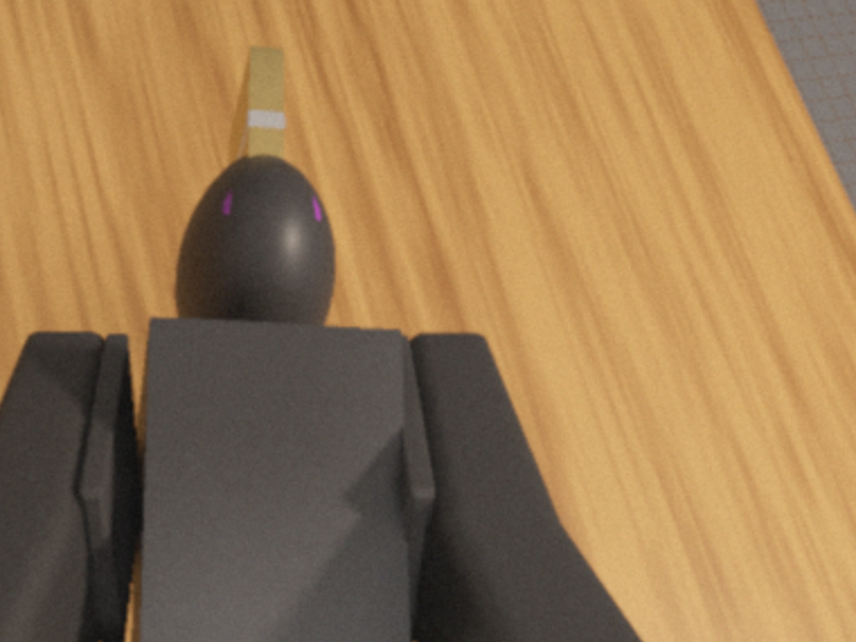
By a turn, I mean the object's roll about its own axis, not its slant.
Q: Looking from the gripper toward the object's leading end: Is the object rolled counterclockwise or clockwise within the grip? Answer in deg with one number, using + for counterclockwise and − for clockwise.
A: -8
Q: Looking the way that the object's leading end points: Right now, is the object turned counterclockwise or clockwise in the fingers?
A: clockwise
